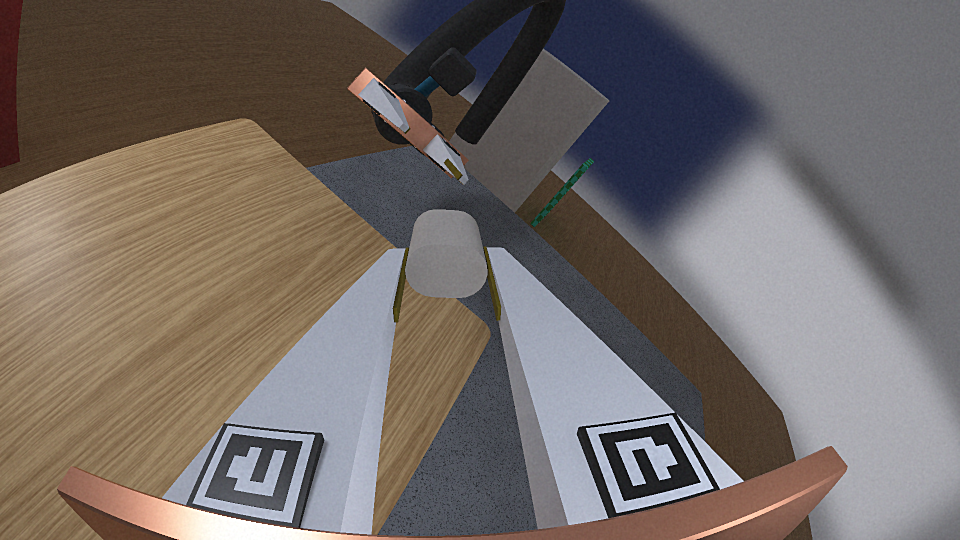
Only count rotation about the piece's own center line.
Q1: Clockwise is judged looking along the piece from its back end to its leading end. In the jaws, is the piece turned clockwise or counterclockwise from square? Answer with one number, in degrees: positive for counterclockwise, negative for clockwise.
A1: -4
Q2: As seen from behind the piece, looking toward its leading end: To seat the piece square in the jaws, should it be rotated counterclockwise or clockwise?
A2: counterclockwise
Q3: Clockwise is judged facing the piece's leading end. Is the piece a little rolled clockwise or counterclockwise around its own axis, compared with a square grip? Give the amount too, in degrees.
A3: counterclockwise, 4°
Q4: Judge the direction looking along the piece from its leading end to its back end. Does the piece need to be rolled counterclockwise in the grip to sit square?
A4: no
